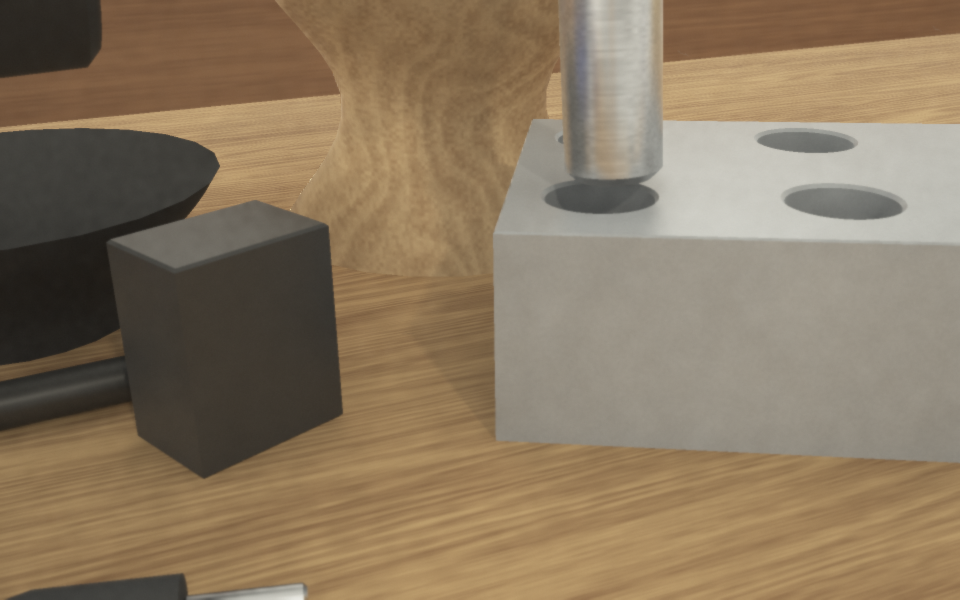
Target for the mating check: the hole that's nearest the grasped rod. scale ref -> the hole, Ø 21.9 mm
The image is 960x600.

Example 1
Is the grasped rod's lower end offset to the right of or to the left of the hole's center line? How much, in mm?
2.7 mm right
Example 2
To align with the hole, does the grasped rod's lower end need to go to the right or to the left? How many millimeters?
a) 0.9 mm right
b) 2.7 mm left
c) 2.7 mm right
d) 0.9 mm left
b
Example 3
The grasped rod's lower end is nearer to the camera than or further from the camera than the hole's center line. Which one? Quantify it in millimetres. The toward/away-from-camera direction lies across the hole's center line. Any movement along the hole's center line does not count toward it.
4.9 mm further
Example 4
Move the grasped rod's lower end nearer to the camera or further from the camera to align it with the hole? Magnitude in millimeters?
4.9 mm nearer
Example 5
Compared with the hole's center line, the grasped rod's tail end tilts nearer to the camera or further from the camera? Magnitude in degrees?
1.0° further
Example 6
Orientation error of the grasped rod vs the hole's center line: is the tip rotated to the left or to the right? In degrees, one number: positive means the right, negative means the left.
2.8
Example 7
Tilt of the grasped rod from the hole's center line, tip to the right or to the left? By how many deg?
2.8° right
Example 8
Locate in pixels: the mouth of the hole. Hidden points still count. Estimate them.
(599, 195)
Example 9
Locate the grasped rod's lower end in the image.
(613, 175)
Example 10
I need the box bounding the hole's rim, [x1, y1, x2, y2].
[544, 179, 654, 212]
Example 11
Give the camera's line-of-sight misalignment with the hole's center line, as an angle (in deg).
72.8
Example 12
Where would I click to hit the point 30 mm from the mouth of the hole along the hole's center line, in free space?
(603, 42)
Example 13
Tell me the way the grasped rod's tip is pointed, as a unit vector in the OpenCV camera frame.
[0.06, 0.93, 0.37]
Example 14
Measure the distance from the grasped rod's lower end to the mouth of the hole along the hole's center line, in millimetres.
2.6
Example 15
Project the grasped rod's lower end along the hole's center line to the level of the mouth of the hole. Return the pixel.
(613, 188)
